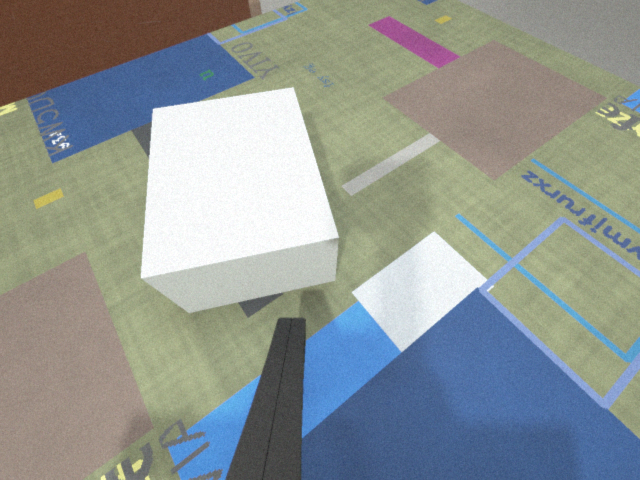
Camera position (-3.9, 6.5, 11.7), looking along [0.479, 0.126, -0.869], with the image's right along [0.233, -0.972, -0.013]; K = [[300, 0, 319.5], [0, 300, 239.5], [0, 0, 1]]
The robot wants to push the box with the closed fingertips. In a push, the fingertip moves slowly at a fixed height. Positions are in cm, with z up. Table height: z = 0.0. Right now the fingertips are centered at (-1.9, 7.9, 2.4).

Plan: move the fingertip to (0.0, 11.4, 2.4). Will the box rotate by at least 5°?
Yes.
